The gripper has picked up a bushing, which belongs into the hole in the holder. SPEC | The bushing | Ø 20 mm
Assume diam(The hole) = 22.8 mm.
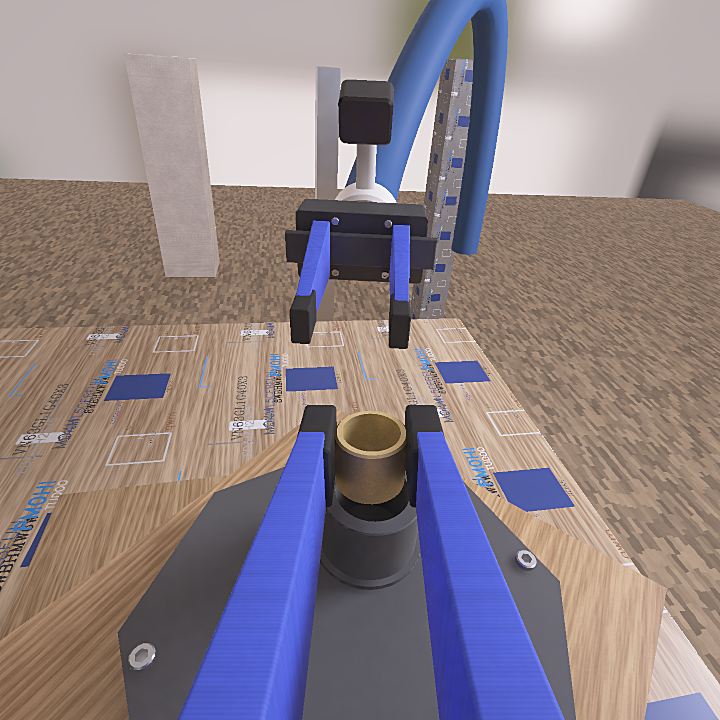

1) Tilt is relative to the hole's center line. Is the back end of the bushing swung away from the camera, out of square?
Yes
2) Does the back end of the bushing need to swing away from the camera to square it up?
No
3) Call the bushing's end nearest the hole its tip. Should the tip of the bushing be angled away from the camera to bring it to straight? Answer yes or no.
yes
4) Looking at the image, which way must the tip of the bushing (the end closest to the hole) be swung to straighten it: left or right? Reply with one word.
left
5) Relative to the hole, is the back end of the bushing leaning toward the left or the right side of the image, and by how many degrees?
Toward the left side, 2.7 degrees
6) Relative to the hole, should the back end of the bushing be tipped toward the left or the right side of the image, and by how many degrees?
Toward the right side, 2.7 degrees
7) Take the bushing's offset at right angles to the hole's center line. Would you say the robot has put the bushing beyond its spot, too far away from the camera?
No
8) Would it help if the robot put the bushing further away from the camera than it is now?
Yes
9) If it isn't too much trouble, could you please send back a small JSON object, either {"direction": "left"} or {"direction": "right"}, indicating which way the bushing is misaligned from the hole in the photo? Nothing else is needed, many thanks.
{"direction": "left"}
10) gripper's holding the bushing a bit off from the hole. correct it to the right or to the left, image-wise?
to the right
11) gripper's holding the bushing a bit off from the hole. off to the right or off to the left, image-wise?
to the left
